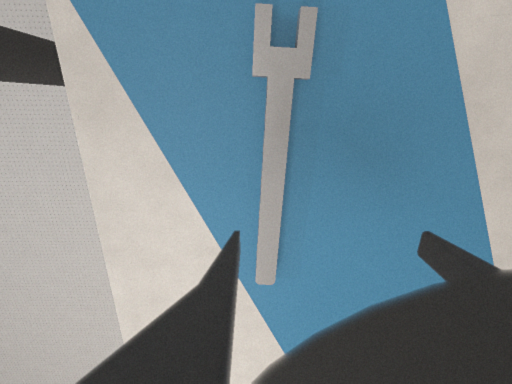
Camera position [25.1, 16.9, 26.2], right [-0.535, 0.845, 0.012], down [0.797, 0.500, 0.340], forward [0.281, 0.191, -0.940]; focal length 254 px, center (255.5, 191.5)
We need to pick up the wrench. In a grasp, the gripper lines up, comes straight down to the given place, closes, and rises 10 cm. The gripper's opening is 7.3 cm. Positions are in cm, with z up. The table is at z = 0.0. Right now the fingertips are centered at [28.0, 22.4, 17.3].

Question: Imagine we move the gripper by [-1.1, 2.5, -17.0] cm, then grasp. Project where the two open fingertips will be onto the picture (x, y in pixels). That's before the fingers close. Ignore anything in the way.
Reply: [274, 159] and [344, 159]

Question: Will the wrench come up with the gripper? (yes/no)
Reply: no
